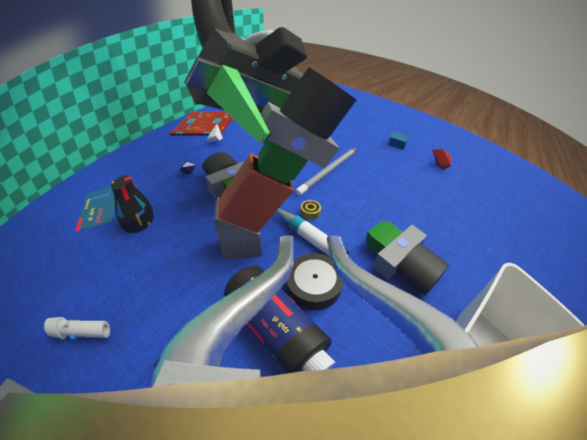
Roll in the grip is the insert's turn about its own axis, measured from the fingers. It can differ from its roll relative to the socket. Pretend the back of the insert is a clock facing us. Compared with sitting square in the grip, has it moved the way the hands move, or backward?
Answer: It has moved the way the hands move, 26°.
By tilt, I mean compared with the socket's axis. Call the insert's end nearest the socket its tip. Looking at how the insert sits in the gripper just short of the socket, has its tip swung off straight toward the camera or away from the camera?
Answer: Its tip has swung 5° toward the camera.
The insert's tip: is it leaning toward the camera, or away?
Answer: toward
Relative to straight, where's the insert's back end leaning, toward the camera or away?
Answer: It's leaning away from the camera.
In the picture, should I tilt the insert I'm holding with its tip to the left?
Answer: Yes
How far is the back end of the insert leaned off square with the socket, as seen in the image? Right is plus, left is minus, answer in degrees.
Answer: -4°
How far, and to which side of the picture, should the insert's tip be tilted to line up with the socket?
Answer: 4° to the left
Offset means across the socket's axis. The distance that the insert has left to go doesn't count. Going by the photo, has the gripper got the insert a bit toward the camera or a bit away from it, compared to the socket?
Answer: A bit toward the camera, 5.3 mm.
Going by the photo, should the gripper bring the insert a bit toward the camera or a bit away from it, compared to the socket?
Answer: A bit away from the camera, 5.3 mm.
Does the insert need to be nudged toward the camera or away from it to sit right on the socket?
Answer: Away from it
